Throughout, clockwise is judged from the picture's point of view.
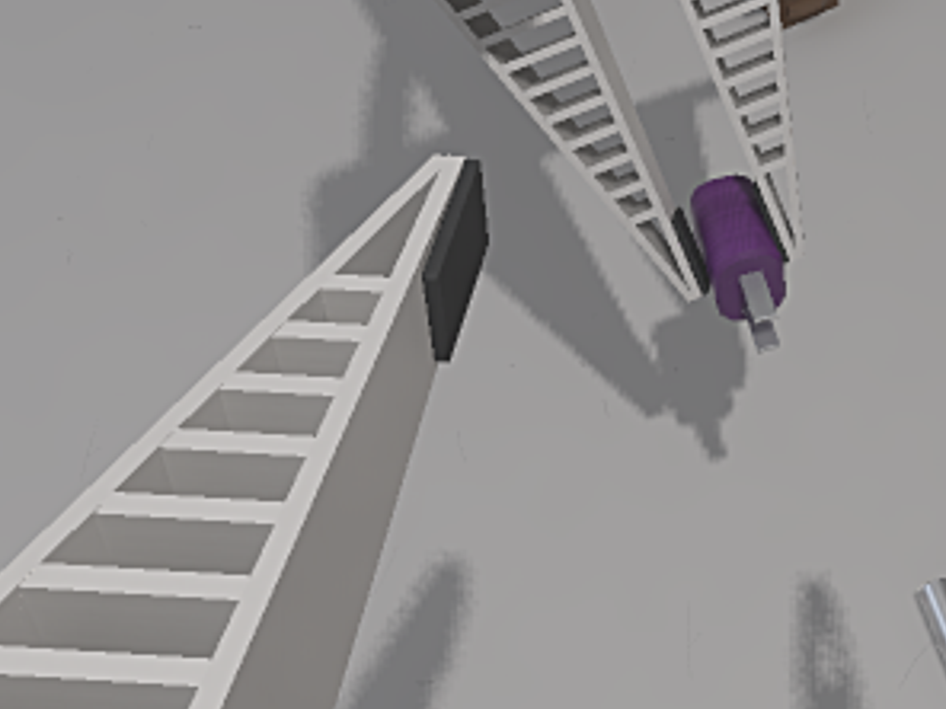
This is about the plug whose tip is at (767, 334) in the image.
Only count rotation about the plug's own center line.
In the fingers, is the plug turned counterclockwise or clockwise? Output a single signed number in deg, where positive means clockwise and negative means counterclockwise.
15
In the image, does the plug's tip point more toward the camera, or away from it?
toward
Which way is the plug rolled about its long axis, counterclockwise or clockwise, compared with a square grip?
clockwise
